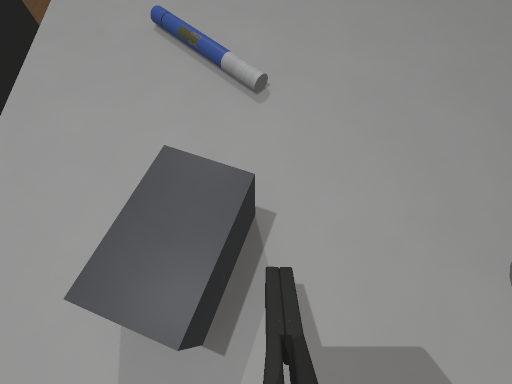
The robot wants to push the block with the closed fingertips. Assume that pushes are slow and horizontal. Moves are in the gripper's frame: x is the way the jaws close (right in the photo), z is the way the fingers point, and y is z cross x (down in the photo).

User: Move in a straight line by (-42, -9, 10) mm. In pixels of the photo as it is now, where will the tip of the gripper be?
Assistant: (194, 249)

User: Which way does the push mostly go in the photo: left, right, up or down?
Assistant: left

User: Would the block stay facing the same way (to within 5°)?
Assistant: Yes
